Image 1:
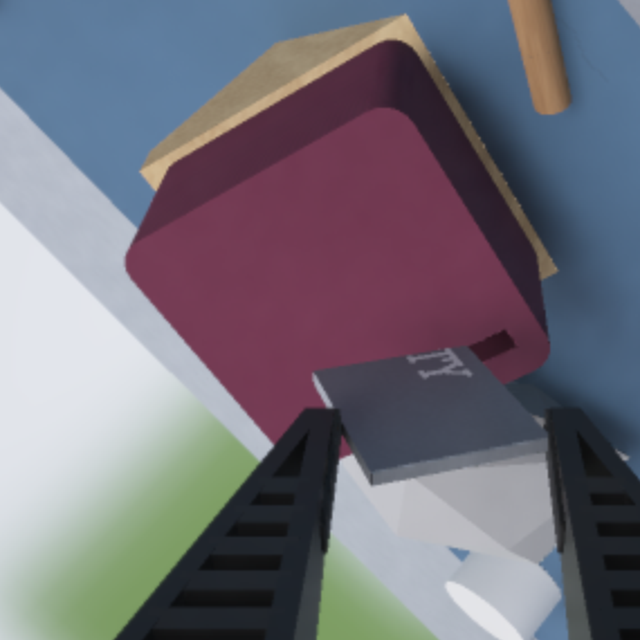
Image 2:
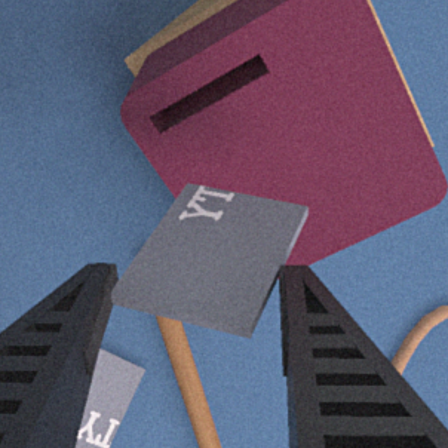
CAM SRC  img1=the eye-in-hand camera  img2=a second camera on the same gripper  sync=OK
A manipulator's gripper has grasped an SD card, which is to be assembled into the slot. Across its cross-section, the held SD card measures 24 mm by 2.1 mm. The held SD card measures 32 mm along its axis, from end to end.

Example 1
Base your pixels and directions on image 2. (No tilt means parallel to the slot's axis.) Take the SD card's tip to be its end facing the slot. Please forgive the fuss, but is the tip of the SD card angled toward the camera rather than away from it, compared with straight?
Yes

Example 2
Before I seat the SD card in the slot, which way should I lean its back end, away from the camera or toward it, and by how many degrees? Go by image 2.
Toward the camera, by 13 degrees.

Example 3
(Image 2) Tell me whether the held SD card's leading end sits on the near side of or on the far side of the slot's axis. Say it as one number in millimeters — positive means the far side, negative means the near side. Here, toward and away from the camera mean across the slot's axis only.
12.7

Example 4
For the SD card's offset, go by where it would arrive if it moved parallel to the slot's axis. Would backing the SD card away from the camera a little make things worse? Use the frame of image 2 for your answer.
Yes

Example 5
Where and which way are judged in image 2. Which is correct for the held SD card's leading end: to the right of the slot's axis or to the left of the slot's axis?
right

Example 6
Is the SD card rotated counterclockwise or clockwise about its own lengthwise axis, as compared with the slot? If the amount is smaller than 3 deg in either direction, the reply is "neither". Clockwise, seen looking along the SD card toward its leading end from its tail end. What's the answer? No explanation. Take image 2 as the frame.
clockwise

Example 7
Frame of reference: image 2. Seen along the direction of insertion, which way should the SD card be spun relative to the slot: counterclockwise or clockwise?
It should be spun counterclockwise.

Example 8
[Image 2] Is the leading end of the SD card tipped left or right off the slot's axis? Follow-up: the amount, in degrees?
17 deg right

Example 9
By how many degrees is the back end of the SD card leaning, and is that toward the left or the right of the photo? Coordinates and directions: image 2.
17°, toward the left.
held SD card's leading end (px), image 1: [391, 363]
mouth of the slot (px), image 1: [444, 369]
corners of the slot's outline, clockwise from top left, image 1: [374, 392], [505, 329], [516, 346], [386, 408]
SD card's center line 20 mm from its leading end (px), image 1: [433, 420]
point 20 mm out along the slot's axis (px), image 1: [444, 443]
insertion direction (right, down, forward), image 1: [0.00, -0.58, 0.81]
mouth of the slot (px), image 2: [207, 95]
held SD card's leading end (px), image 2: [246, 198]
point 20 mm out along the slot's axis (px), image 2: [200, 132]
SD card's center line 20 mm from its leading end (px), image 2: [206, 267]
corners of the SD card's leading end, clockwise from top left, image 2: [188, 182], [308, 205], [307, 214], [189, 191]
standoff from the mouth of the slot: 17.8 mm
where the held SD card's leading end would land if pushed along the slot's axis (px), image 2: [248, 160]
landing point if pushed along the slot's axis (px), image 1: [395, 301]
